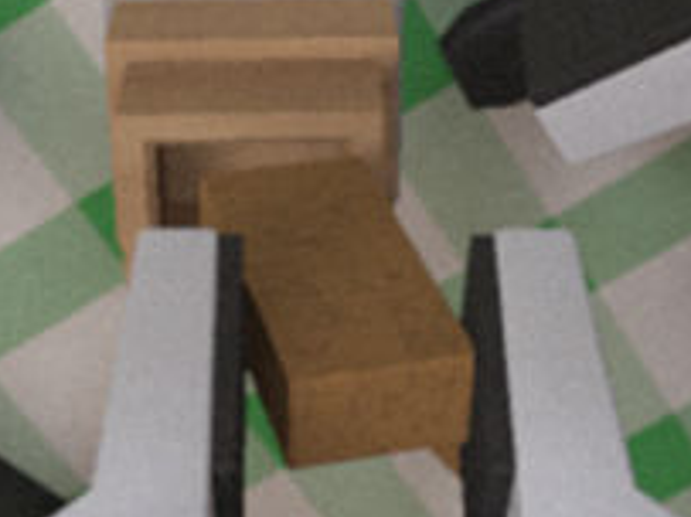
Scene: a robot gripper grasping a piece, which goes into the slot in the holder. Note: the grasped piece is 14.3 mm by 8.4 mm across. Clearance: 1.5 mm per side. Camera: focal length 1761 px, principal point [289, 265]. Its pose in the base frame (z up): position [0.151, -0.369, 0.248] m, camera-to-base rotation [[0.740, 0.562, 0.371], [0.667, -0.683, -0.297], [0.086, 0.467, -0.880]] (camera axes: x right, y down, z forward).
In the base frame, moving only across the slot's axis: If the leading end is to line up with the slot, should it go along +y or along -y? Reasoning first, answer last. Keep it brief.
Move right ≈ -2.6 mm, along [0.76, 0.64, 0.09]
Move to the far side ≈ 3.0 mm, along [0.65, -0.76, 0.00]
y: -2.6 × 0.64 + 3.0 × -0.76 = -3.9 mm
=> -y
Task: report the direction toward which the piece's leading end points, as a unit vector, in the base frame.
[-0.19, -0.04, -0.98]
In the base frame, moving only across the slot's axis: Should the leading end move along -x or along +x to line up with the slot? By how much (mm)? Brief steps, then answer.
Move right ≈ -2.6 mm, along [0.76, 0.64, 0.09]
Move to the far side ≈ 3.0 mm, along [0.65, -0.76, 0.00]
x: -2.6 × 0.76 + 3.0 × 0.65 = 0.0 mm
=> 0.0 mm
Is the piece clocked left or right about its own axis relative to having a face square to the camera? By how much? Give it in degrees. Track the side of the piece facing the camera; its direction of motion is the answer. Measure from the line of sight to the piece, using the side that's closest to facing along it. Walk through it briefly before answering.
Across its leading end, its midline runs from [205, 212] to [353, 194]
Square to the camera, that would run from [211, 236] to [348, 169]
So it's rolled about 23° right
=> Right, 23 degrees
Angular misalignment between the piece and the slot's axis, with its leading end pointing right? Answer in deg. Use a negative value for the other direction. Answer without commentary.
-15
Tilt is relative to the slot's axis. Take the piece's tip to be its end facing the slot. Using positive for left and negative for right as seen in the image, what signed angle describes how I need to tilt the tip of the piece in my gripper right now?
-15°
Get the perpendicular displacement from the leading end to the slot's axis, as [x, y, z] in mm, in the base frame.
[0.0, -3.9, -0.2]
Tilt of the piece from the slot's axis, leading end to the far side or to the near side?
Near side
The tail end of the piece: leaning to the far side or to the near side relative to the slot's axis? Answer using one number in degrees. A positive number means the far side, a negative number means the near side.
5
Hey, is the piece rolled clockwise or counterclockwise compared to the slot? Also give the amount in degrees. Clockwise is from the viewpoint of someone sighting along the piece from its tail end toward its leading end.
Clockwise, 1 degree
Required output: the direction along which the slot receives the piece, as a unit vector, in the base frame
[0.06, 0.06, -1.00]
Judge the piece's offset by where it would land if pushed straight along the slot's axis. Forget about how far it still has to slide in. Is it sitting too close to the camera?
Yes
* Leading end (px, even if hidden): [279, 203]
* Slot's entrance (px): [251, 204]
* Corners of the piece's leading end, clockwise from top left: [204, 175], [354, 157], [351, 230], [205, 249]
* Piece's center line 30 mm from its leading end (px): [379, 407]
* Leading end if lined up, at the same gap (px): [250, 232]
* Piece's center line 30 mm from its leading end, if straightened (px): [277, 383]
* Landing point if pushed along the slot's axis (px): [280, 176]
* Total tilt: 16 degrees
